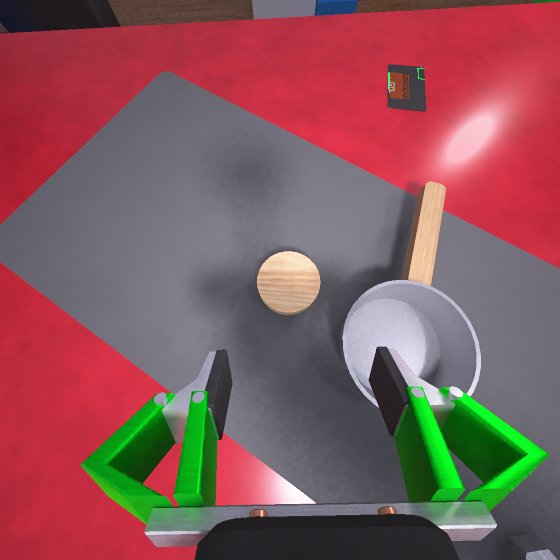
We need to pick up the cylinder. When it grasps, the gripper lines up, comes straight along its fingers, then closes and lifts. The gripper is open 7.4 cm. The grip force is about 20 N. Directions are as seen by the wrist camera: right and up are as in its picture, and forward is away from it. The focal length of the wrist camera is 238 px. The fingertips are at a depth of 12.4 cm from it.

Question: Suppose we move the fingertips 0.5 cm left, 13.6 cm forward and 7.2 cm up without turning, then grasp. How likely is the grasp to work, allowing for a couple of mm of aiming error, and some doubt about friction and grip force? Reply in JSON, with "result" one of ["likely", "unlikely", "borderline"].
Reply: {"result": "borderline"}
